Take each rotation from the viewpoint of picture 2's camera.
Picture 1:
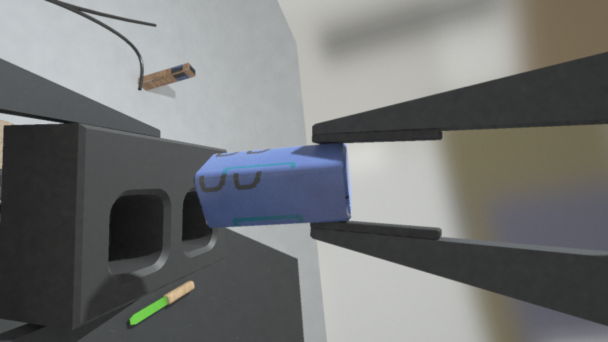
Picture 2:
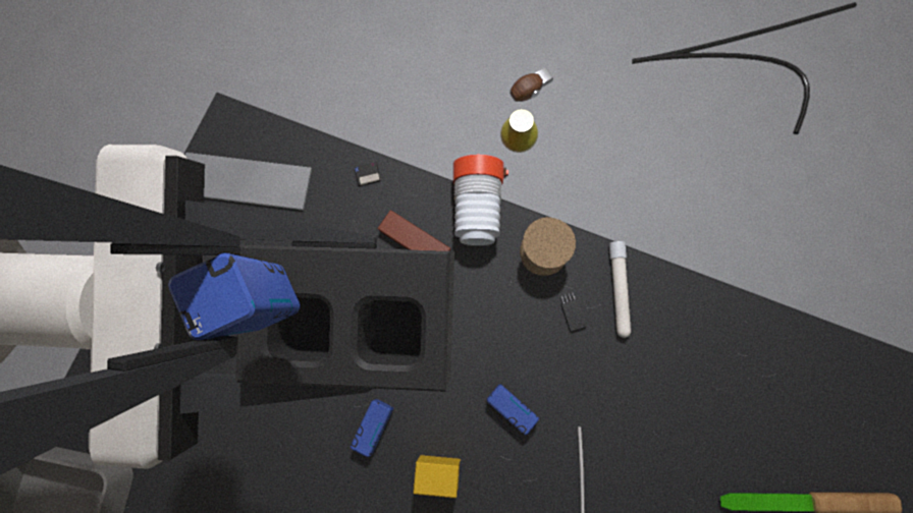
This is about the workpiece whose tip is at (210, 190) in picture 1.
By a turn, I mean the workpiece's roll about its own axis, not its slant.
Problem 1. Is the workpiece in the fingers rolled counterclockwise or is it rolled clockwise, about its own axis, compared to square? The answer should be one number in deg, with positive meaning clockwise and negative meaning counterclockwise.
-27

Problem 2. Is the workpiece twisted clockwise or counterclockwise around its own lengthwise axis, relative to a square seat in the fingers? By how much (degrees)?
counterclockwise, 27 degrees
